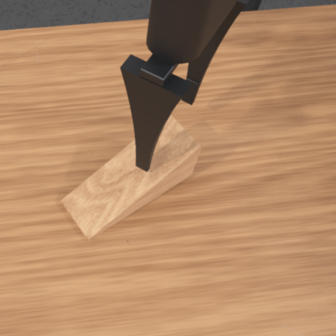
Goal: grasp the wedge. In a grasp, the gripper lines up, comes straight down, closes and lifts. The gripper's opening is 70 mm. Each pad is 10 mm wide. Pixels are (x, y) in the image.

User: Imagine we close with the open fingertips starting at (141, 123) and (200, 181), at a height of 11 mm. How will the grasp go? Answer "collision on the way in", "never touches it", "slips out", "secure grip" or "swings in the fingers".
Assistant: secure grip
